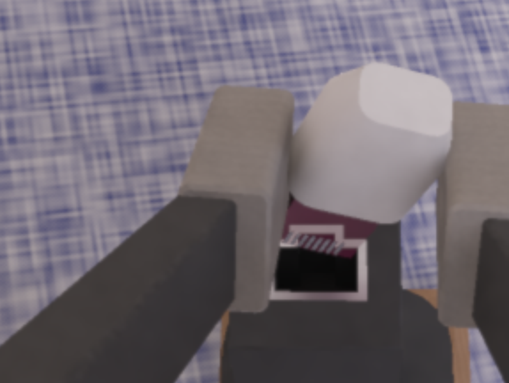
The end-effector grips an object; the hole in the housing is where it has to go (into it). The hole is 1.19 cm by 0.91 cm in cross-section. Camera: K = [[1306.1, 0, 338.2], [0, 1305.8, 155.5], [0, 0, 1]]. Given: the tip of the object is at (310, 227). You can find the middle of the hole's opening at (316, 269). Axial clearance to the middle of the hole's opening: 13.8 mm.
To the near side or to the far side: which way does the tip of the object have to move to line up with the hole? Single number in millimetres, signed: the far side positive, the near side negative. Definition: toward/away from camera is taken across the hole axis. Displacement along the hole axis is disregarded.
-0.3
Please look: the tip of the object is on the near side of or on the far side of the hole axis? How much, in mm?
far side, 0.3 mm
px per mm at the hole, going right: 7.0
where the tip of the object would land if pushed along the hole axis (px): (311, 267)
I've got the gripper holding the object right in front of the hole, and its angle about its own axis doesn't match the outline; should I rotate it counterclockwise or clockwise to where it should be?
Rotate it 4° counterclockwise.
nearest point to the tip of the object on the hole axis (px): (315, 229)
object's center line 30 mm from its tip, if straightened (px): (306, 116)
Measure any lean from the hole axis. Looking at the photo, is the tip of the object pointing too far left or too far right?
It's pointing too far left.
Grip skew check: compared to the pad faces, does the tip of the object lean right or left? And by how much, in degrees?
left, 19°
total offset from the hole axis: 0.7 mm
